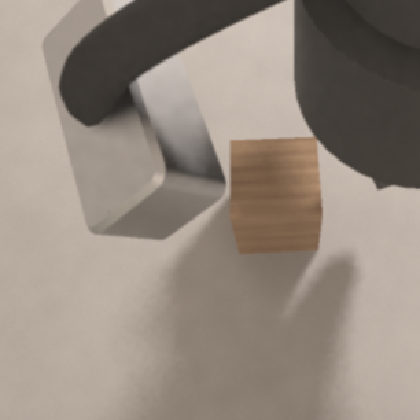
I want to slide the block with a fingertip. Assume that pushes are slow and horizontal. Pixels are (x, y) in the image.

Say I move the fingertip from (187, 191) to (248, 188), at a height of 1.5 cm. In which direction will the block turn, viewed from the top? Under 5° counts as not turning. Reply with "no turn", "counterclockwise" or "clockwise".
clockwise
